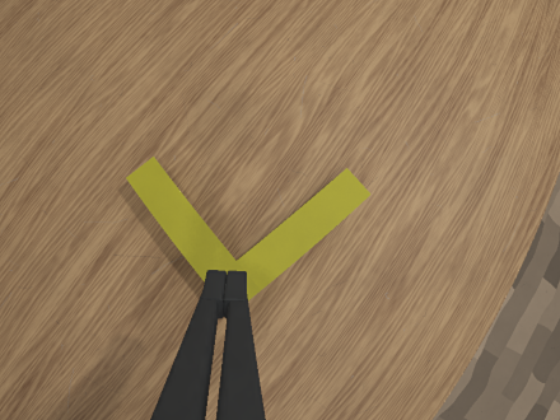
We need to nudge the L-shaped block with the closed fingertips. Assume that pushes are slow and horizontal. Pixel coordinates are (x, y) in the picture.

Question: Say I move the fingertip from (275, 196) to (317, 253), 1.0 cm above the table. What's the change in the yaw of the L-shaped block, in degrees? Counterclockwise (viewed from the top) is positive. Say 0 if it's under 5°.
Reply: -28
